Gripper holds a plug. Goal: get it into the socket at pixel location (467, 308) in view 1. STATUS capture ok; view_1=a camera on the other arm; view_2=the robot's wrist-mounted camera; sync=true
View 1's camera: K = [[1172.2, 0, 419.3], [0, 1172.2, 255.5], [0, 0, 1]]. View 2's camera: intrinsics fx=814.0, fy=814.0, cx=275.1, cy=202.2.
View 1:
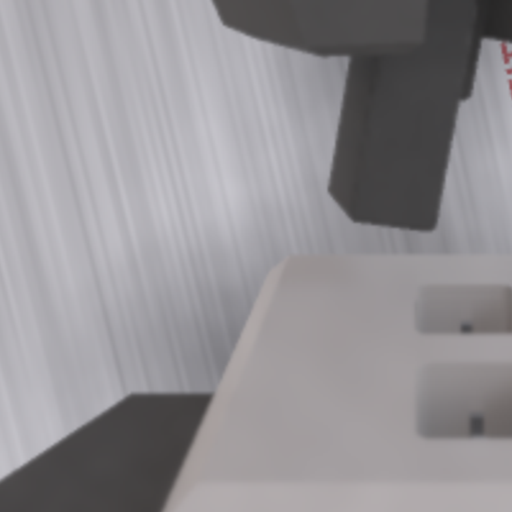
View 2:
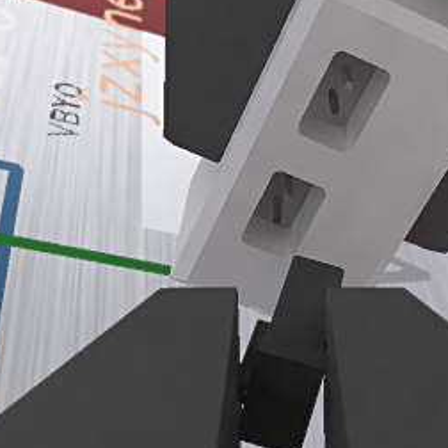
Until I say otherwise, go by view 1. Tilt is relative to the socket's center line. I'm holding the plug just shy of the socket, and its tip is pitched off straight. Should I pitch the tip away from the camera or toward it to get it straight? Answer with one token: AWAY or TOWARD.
AWAY
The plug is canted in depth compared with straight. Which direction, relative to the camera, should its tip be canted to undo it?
Away from the camera
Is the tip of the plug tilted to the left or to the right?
The tip is tilted to the left.
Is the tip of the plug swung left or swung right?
It's swung left.
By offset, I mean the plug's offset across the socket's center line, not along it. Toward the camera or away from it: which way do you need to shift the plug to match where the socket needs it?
Toward
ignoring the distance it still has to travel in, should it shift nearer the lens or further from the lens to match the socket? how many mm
nearer the lens, 5.0 mm
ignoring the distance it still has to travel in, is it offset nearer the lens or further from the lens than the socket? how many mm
further from the lens, 5.0 mm
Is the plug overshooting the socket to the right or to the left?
left
